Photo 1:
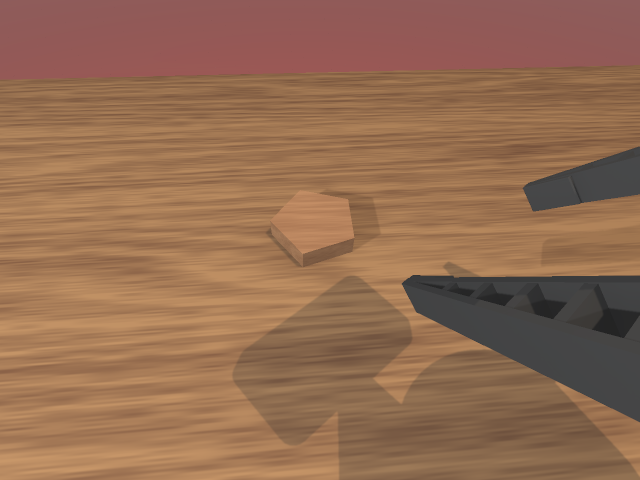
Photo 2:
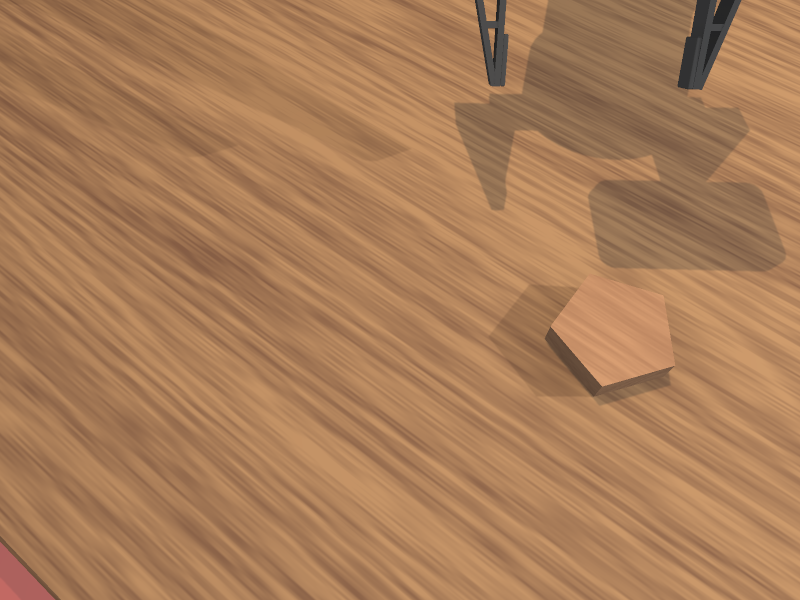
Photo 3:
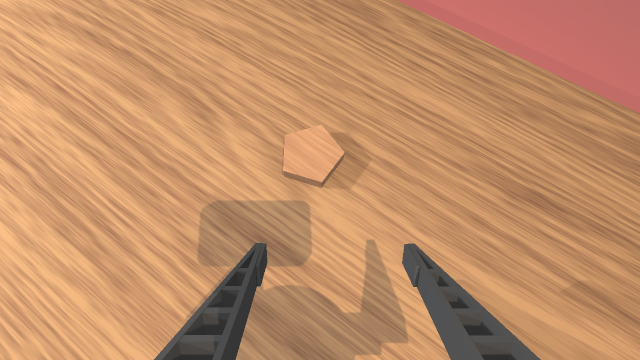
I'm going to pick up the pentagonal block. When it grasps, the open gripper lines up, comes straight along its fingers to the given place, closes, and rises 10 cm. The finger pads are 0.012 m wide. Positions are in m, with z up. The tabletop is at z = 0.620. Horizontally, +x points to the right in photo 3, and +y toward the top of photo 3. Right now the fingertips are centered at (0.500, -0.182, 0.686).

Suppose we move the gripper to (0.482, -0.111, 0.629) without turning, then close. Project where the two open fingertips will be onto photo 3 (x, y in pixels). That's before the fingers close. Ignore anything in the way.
(261, 171) and (351, 172)

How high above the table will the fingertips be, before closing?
0.009 m

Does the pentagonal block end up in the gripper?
Yes.
